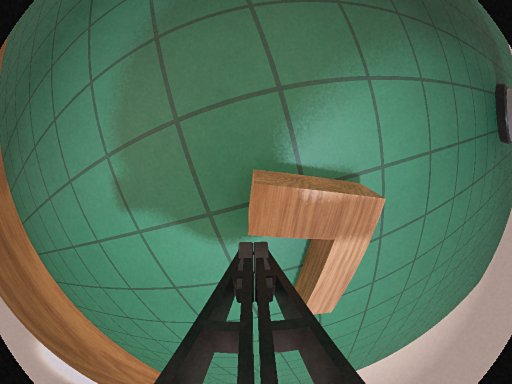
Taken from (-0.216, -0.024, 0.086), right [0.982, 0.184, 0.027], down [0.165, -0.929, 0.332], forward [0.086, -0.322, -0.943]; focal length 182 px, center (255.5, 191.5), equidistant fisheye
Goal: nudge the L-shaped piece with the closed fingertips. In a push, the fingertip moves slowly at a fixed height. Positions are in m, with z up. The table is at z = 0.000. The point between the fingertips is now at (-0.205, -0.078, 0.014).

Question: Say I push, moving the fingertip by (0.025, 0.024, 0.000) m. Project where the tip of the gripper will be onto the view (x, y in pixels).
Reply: (315, 212)

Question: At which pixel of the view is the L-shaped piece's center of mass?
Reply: (322, 242)

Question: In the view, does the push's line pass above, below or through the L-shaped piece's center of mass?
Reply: Above it

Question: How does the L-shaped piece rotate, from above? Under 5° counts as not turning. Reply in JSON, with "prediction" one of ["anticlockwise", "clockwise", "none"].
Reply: {"prediction": "clockwise"}
